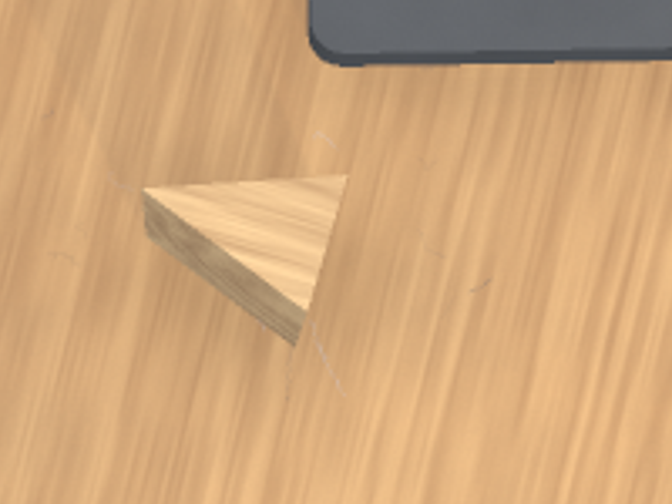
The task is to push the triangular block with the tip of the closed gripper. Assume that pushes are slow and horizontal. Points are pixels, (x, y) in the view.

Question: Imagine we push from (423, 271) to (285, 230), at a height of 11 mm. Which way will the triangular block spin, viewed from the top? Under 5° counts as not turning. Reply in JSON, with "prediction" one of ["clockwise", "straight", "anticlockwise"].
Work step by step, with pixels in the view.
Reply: In the view, it goes mostly left.
The center of mass is at (261, 248). Projected to the push's height, it's at (259, 258).
The push's line passes above the center of mass.
Pushing left, above the center of mass, turns it counterclockwise.
Answer: {"prediction": "anticlockwise"}
